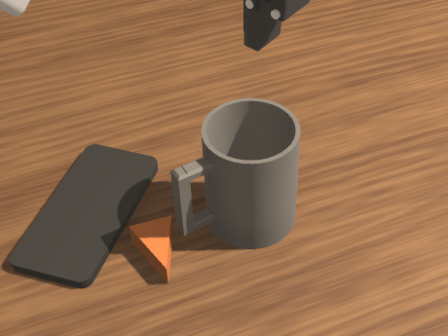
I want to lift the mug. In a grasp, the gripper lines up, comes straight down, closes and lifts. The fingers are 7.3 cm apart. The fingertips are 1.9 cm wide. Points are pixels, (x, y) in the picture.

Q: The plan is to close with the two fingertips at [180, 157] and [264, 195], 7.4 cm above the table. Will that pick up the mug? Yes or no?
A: Yes
